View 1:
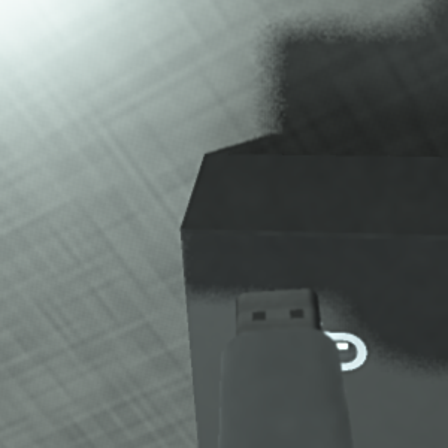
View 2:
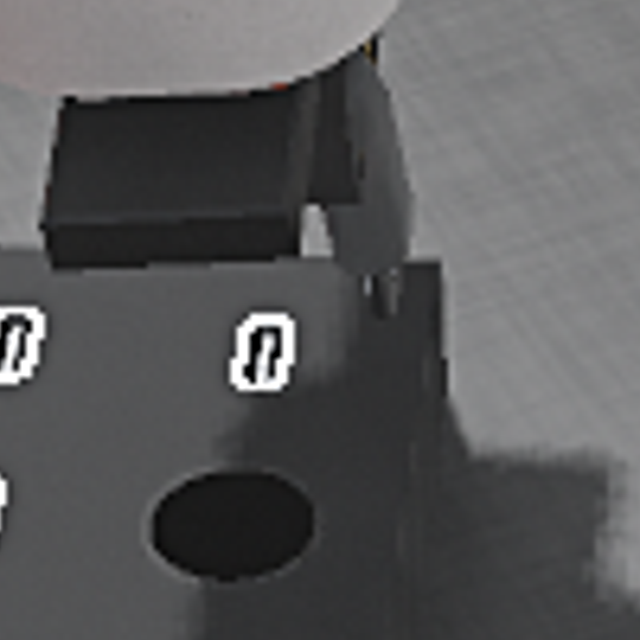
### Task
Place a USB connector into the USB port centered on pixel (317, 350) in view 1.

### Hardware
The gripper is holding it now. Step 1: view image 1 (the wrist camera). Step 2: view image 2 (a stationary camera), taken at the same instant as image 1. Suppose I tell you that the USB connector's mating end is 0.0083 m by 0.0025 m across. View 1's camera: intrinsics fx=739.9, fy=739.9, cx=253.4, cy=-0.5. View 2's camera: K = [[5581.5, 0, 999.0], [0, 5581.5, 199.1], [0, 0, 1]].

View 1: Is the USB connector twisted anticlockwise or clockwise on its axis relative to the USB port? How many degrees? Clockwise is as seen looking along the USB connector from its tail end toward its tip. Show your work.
Across its tip, its midline runs from (236, 300) to (317, 295)
Matched to the USB port, that would run from (236, 300) to (317, 296)
So it's rolled about 1° anticlockwise
Final answer: Anticlockwise, 1 degree

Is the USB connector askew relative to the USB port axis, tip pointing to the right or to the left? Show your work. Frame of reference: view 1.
Tip at (276, 298)
10 mm back along its center line: (282, 384)
If it were straight, that would be at (269, 375)
The difference has a component of 13.5 px to the right
At about 11.31 px/mm, that's 13.5 / 11.31 = 1.2 mm
Its tail end leans asin(1.2 / 10) = 7° that way, so its tip points to the left
Final answer: Left

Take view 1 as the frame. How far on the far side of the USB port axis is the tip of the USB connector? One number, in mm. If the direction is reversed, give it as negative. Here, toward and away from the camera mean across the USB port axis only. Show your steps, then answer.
View 1: tip at (276, 298), USB port at (317, 350)
View 2: tip at (386, 288), USB port at (263, 353)
Let g be the gap along the axis, d the offset away from view 1's camera, and s the offset to the right in view 1
s ≈ -4.6 mm
In view 1 it looks -4.5 mm out along the axis: 0.68 g + 0.73 d + 0.03 s = -4.5
In view 2 it looks 11.6 mm across the axis (right is positive): -0.97 d - 0.23 s = 11.6
Solving: g = 5.3 mm, d = -10.9 mm
Final answer: -10.9

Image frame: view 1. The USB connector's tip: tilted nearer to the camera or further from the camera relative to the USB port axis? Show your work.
Tip at (276, 298)
10 mm back along its center line: (282, 384)
If it were straight, that would be at (269, 375)
The difference has a component of 8.6 px further from the camera
At about 8.95 px/mm, that's 8.6 / 8.95 = 1.0 mm
Its tail end leans asin(1.0 / 10) = 6° that way, so its tip points nearer to the camera
Final answer: Nearer

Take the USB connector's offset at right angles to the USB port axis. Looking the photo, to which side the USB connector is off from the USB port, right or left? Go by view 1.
Left

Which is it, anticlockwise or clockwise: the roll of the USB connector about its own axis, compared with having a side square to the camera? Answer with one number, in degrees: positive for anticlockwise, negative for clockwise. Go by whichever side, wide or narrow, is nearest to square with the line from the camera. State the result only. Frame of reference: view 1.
0
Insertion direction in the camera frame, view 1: [0.10, -0.30, 0.95]
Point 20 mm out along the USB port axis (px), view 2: (252, 186)
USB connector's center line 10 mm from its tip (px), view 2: (369, 213)
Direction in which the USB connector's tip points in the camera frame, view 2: [0.07, 0.70, 0.71]
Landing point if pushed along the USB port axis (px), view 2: (388, 330)
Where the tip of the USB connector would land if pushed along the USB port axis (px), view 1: (280, 265)
